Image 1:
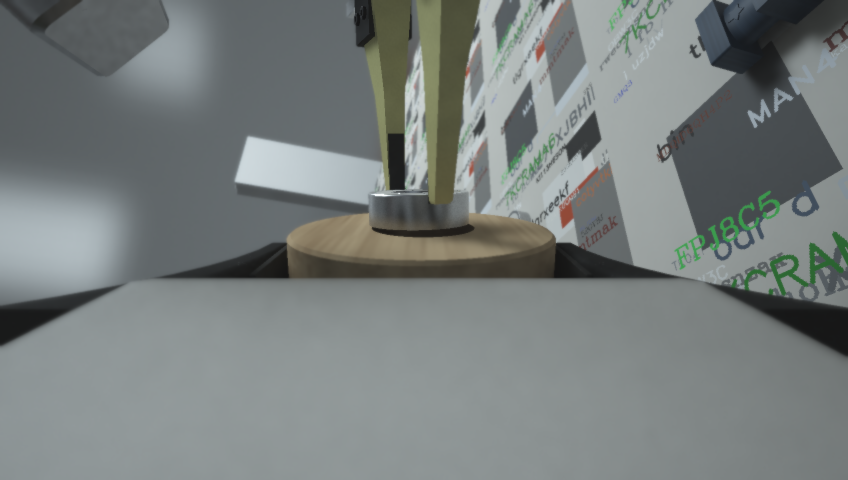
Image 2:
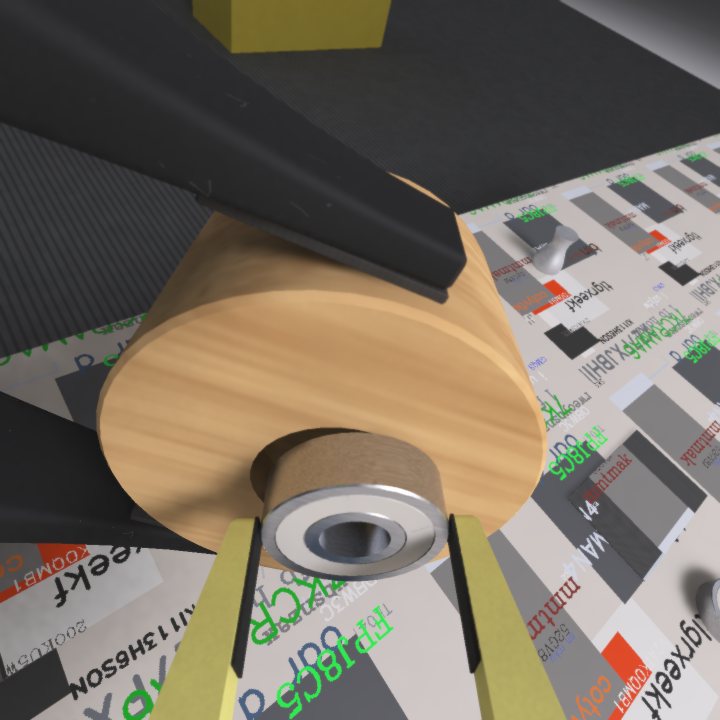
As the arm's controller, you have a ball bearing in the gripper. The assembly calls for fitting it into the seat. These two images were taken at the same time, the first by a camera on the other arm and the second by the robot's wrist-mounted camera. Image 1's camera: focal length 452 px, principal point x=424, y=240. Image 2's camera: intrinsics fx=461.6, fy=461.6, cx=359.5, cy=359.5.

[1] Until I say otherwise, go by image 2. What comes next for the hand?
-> Tilt the ball bearing's tail end 2 deg to the left, pivoting on its leading end. Move the ball bearing 3.5 mm to the left. Then push it straight in.
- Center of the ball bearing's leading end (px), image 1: x=419, y=223
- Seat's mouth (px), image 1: x=423, y=227
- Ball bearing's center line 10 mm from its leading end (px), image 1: x=418, y=193
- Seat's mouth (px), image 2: x=336, y=484
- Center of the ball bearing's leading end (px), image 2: x=354, y=488
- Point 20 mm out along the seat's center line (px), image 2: x=329, y=589
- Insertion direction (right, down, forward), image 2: [0.02, -0.65, 0.76]
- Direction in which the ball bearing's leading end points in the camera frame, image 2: [-0.02, -0.65, 0.76]
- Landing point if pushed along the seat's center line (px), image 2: x=354, y=484
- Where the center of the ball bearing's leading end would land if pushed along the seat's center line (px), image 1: x=419, y=225

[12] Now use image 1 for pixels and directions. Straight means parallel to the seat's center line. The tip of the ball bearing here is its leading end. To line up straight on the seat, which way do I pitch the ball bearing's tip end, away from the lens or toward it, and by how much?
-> Away from the lens, 2°

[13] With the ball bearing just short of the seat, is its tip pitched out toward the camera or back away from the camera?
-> Out toward the camera
